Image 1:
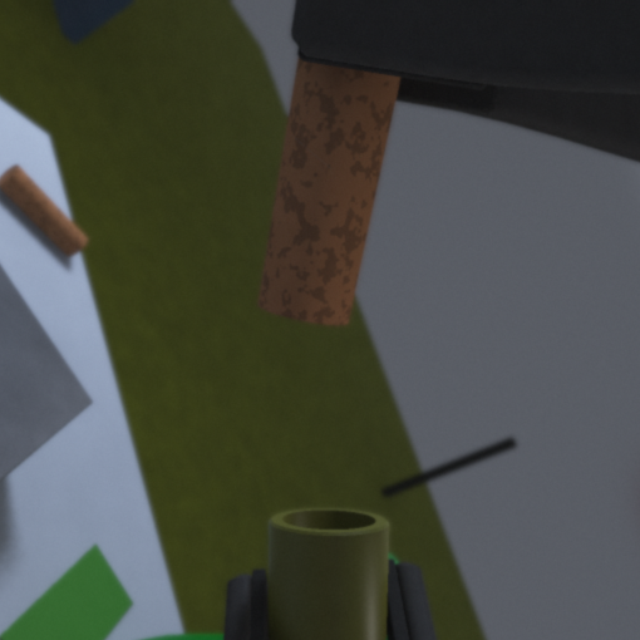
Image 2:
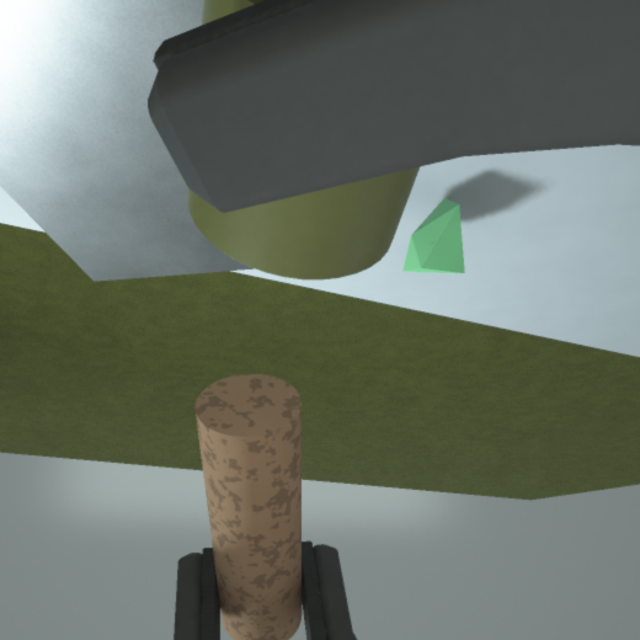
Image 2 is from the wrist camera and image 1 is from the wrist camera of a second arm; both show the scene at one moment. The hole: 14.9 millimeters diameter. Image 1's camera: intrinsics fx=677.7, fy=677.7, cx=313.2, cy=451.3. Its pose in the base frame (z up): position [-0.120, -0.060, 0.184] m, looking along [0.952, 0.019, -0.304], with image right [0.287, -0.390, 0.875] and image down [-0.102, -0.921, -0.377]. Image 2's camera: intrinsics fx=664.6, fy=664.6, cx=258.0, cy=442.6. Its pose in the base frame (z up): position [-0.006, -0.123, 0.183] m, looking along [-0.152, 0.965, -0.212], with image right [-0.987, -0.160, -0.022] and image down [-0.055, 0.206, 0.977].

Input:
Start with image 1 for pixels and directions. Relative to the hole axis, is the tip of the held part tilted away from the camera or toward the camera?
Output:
away
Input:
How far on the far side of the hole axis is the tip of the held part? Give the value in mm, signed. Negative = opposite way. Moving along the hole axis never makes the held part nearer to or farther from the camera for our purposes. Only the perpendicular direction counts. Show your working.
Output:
Image 1: tip at [303, 313], hole at [329, 519]
Image 2: tip at [248, 403], hole at [291, 214]
Let g be the gap along the axis, d the offset away from image 1's camera, and s the offset to the right in image 1
s ≈ -4.6 mm
In image 1 it looks 31.5 mm out along the axis: 0.98 g + 0.21 d = 31.5
In image 2 it looks -0.1 mm across the axis (right is positive): -1.0 d - 0.08 s = -0.1
Solving: g = 32.0 mm, d = 0.5 mm
Final answer: 0.5
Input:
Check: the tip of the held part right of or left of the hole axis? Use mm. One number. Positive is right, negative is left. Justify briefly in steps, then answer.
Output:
Tip at [303, 313], hole at [329, 519]
Gap along the axis ≈ 32.2 mm
Pushed straight in, it lands at [300, 518]
Its miss has a component of 28.6 px left
Scale that way ≈ 6.28 px/mm
Offset = 28.6 / 6.28 = 4.6 mm
Final answer: -4.6
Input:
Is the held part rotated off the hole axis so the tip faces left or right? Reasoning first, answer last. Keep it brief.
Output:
Tip at [303, 313]
30 mm back along its center line: [343, 99]
If it were straight, that would be at [306, 109]
The difference has a component of 36.8 px right
At about 6.93 px/mm, that's 36.8 / 6.93 = 5.3 mm
Its back end leans asin(5.3 / 30) = 10° that way, so its tip points left
Final answer: left
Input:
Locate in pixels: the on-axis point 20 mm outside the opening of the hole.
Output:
[331, 392]
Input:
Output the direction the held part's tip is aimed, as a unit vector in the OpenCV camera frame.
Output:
[-0.19, 0.92, 0.35]
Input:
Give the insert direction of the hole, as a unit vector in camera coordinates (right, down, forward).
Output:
[-0.02, 0.99, 0.11]
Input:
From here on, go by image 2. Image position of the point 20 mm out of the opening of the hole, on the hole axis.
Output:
[257, 364]
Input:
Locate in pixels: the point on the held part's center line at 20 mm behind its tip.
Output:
[255, 508]
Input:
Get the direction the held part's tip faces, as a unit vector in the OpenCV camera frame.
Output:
[-0.04, -0.77, -0.63]
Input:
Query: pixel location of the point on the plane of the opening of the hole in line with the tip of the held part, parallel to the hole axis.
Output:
[295, 187]
